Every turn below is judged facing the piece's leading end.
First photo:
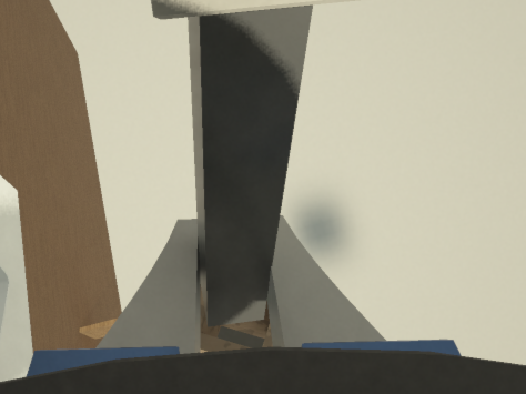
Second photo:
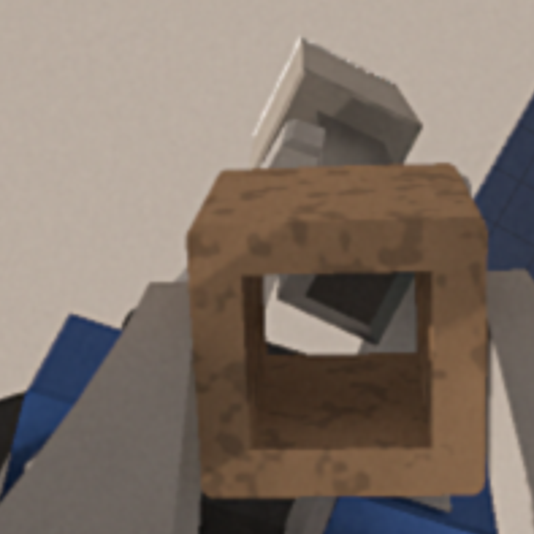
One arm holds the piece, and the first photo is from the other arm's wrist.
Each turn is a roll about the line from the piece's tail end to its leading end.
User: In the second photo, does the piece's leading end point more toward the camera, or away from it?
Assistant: away
